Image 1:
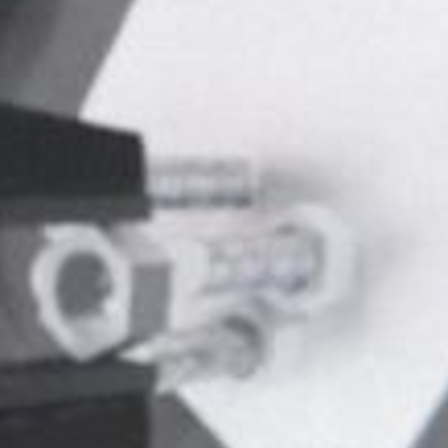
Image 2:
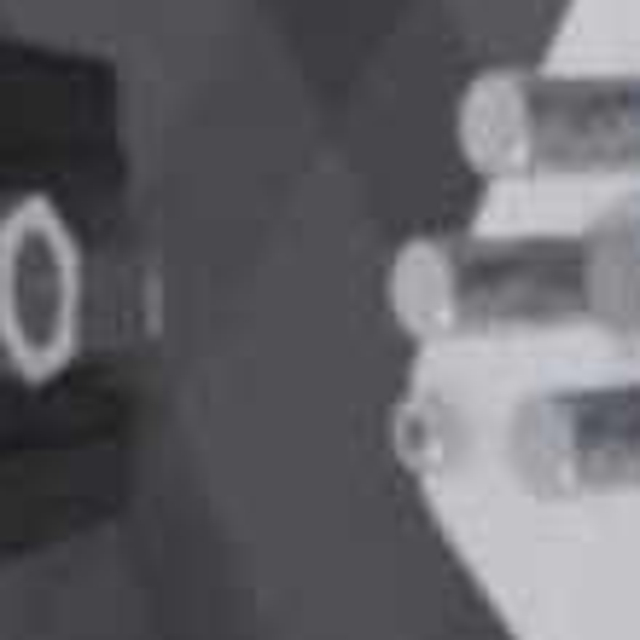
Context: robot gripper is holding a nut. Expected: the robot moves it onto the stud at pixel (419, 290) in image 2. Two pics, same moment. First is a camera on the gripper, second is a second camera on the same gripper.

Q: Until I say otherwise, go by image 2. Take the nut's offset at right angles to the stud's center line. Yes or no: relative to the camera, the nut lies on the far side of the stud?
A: Yes

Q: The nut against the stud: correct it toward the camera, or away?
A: toward the camera

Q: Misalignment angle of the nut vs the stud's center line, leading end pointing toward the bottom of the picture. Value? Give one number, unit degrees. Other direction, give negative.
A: 0

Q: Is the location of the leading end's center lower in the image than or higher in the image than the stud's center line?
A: Higher
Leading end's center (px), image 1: [131, 287]
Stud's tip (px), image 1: [180, 267]
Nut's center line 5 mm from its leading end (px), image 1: [85, 291]
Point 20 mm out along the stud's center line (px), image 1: [10, 280]
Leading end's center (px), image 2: [119, 284]
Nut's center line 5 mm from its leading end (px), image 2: [37, 289]
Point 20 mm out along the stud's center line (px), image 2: [103, 310]
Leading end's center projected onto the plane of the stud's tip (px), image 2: [339, 272]
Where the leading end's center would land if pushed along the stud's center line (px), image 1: [250, 277]
